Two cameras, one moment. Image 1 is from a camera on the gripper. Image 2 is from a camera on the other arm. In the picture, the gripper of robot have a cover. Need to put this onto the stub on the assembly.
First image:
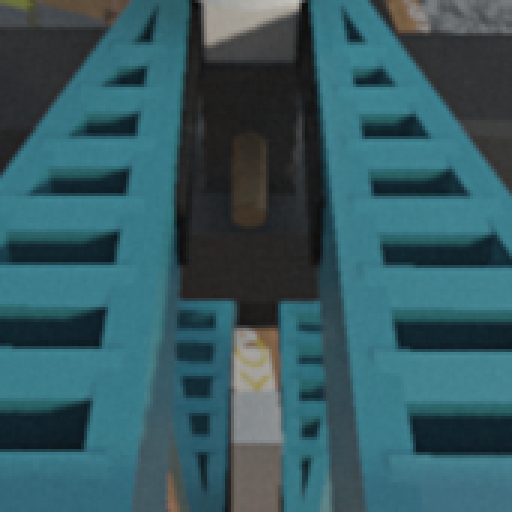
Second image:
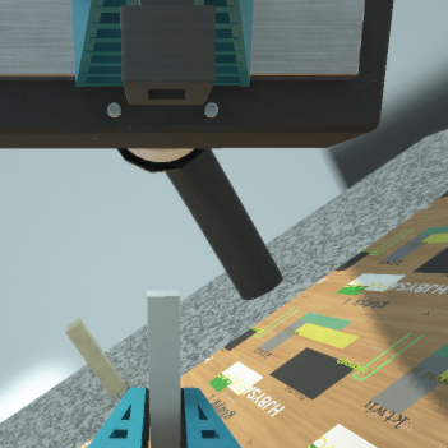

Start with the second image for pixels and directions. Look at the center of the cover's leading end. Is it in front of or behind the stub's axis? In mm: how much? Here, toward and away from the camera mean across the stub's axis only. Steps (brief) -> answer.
The second image: leading end at (167, 94), stub at (162, 293)
The first image: leading end at (249, 237), stub at (256, 416)
Let g be the gap along the axis, d the offset away from the second image's camera, and s the offset to the right in the second image
s ≈ 1.4 mm
In the second image it looks 39.1 mm out along the axis: 0.98 g + 0.2 d = 39.1
In the first image it looks 17.8 mm out along the axis: 0.47 g - 0.88 d - 0.01 s = 17.8
Solving: g = 39.7 mm, d = 1.0 mm
Answer: Behind, 1.0 mm
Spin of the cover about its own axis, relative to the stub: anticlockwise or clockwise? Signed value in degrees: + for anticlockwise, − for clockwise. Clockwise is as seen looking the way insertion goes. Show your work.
Across its leading end, its midline runs from (125, 94) to (209, 94)
Matched to the stub, that would run from (125, 94) to (209, 95)
So it's rolled about 2° clockwise
Answer: -2
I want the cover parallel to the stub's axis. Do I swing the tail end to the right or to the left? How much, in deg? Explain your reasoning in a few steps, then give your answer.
Leading end at (167, 94)
10 mm back along its center line: (167, 37)
If it were straight, that would be at (166, 37)
The difference has a component of 0.5 px to the right
At about 5.22 px/mm, that's 0.5 / 5.22 = 0.1 mm
Its tail end leans asin(0.1 / 10) = 1° that way, so its leading end points to the left
Answer: Left, 1°
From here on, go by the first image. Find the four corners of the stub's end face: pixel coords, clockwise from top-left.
(231, 391), (279, 389), (282, 442), (232, 443)
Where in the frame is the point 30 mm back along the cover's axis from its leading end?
(249, 48)
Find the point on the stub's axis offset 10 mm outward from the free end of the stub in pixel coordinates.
(257, 374)
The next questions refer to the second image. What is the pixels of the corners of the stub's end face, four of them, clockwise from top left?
(146, 290), (177, 289), (180, 296), (147, 296)
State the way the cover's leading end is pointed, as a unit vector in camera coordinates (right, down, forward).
[0.00, 0.97, 0.24]
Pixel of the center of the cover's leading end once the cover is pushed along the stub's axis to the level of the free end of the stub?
(169, 292)
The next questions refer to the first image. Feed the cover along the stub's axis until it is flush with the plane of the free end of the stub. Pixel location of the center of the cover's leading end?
(246, 423)
